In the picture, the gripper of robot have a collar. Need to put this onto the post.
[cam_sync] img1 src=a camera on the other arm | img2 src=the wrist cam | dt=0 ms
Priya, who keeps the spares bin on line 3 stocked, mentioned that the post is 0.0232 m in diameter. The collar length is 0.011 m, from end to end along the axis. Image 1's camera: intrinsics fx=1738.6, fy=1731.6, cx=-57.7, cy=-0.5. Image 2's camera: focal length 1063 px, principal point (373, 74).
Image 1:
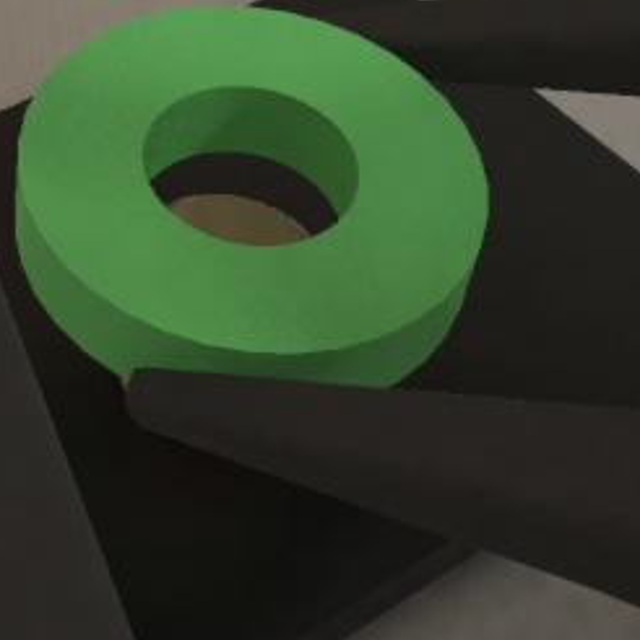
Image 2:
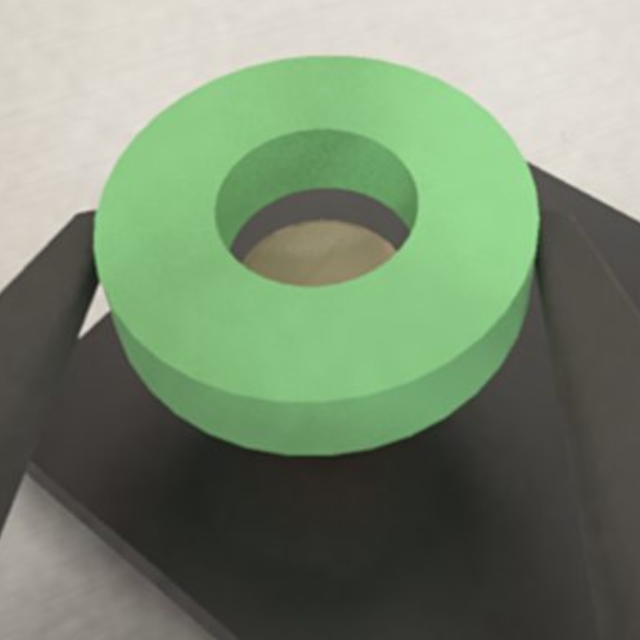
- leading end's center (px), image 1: (238, 227)
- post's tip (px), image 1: (232, 255)
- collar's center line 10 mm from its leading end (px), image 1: (248, 169)
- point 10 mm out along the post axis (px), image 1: (245, 196)
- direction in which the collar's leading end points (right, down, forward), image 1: [0.00, 0.74, 0.68]
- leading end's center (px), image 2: (322, 260)
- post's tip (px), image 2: (322, 283)
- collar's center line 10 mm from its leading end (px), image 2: (317, 208)
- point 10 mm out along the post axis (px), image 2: (322, 234)
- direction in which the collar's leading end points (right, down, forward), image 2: [0.02, 0.73, 0.68]
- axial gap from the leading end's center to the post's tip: 5 mm
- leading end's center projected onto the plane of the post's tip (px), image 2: (322, 283)
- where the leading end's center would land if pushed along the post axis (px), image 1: (232, 255)

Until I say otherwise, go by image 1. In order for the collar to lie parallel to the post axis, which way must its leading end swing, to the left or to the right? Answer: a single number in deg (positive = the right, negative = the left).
-1

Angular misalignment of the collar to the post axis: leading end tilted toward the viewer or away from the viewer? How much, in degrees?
away, 3 degrees

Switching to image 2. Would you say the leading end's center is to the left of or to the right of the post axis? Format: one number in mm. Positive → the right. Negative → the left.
0
